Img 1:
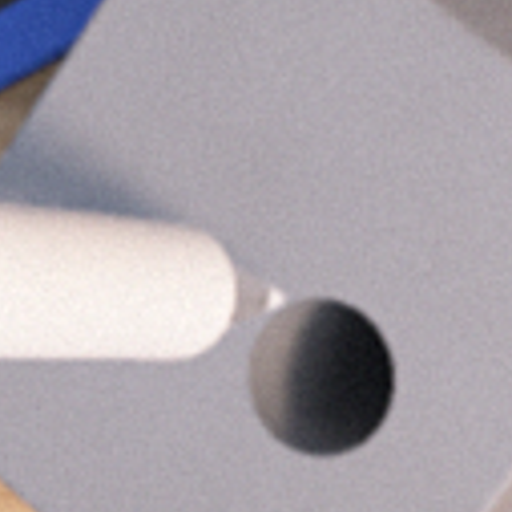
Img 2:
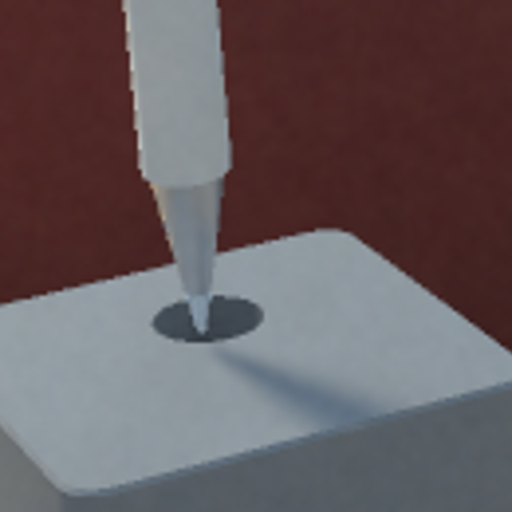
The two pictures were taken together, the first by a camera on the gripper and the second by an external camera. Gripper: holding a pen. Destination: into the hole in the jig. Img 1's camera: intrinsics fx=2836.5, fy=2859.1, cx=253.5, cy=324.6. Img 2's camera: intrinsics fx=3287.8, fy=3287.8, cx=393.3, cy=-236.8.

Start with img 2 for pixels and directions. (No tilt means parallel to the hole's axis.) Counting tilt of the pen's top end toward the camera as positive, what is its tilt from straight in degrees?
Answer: 4°
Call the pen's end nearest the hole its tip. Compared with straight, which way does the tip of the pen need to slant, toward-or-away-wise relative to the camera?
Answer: Toward the camera
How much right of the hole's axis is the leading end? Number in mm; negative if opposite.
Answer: -1
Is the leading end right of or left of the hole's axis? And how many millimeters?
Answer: Left, 1 mm
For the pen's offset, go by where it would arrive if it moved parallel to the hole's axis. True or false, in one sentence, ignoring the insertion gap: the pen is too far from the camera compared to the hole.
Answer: False, it is not too far from the camera.
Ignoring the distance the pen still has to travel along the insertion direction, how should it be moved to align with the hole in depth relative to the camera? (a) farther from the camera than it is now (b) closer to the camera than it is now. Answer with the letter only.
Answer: a
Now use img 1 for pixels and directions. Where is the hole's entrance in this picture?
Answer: x=320, y=377
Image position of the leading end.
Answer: x=278, y=298
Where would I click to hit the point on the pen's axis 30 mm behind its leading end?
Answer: x=86, y=285
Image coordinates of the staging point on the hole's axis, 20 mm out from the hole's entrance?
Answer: x=209, y=400
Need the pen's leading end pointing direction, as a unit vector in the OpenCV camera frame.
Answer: [0.40, 0.02, 0.92]
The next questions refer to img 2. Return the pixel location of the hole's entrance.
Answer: x=208, y=318
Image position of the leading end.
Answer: x=201, y=330
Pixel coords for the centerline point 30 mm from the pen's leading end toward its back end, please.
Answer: x=175, y=48
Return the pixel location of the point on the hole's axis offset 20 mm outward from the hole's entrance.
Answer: x=195, y=130
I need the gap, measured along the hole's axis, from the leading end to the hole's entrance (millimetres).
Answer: 2 mm
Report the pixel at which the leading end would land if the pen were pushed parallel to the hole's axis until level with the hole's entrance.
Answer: x=202, y=344
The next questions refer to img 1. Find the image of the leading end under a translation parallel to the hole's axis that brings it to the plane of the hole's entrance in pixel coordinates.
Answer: x=286, y=297
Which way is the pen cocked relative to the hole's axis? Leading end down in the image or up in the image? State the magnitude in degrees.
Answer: Down, 4°
